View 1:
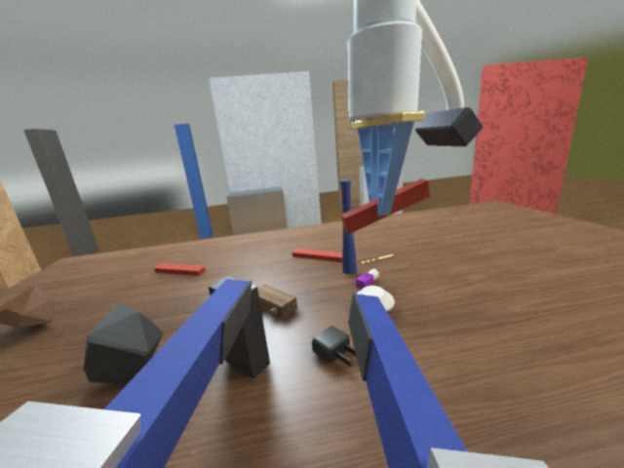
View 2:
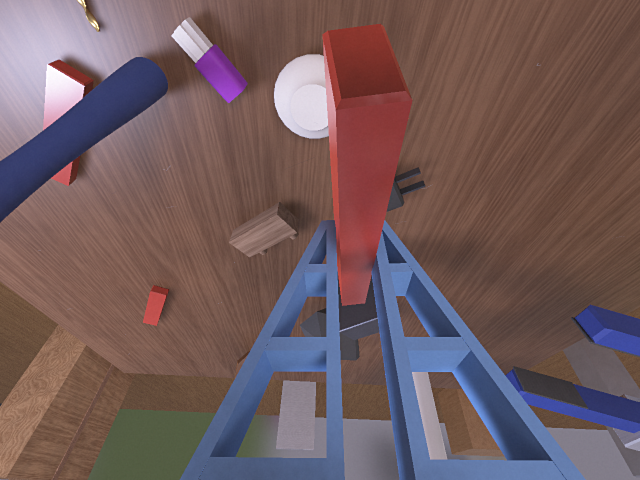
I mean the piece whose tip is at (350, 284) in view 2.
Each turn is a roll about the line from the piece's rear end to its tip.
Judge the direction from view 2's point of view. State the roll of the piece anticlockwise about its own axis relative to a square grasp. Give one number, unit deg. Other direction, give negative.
5
